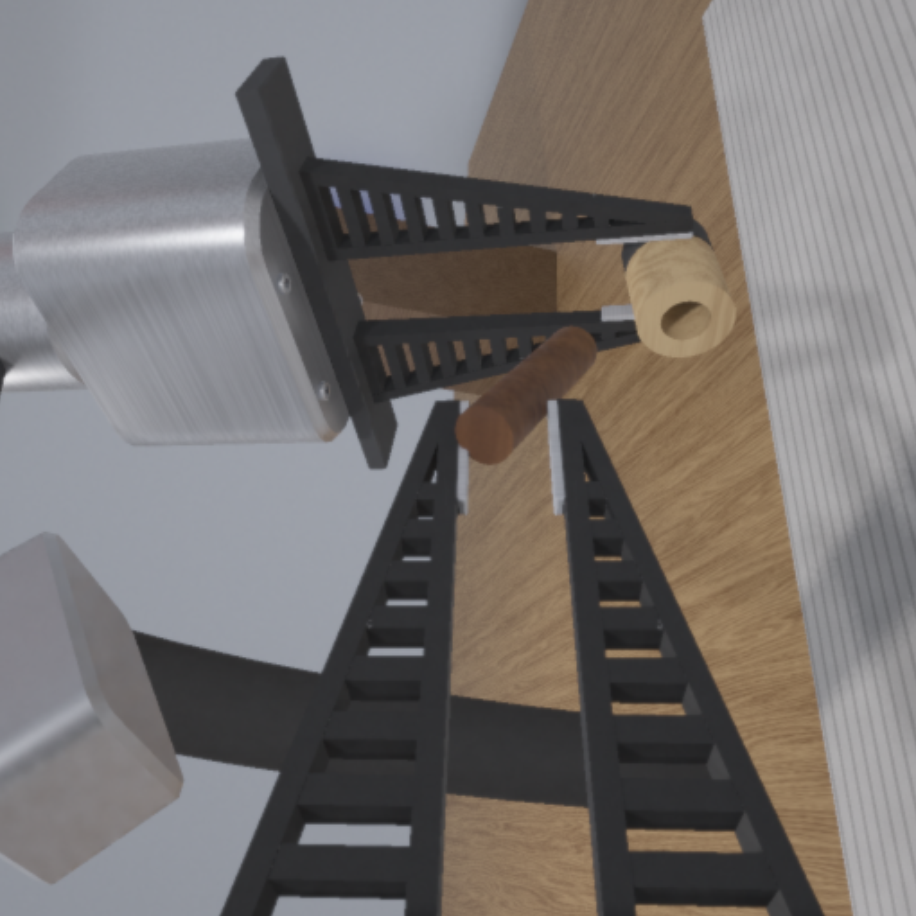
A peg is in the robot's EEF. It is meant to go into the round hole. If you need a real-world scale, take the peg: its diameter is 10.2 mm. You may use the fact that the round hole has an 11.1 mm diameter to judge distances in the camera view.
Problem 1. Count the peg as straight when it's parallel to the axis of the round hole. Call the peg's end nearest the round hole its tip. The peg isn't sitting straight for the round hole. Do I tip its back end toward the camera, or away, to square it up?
Away
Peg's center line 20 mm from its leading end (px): (539, 382)
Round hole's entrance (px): (685, 321)
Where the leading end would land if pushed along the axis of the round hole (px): (568, 311)
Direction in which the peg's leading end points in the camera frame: [0.44, -0.30, 0.85]

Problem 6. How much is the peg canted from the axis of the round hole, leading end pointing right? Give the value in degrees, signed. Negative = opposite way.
18

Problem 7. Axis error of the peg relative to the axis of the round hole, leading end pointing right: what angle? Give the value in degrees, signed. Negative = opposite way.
18
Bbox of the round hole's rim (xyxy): [660, 301, 711, 339]
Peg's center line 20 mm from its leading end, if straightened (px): (581, 418)
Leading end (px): (573, 349)
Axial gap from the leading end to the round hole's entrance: 13.0 mm

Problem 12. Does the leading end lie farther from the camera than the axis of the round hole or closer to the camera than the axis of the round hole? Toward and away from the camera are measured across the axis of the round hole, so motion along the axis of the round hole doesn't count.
Closer

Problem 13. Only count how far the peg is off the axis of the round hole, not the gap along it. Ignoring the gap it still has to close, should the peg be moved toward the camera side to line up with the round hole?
No

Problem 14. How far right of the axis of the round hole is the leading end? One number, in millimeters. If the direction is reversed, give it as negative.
-24.4

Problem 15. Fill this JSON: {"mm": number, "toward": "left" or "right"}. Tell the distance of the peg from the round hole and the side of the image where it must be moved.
{"mm": 24.4, "toward": "right"}
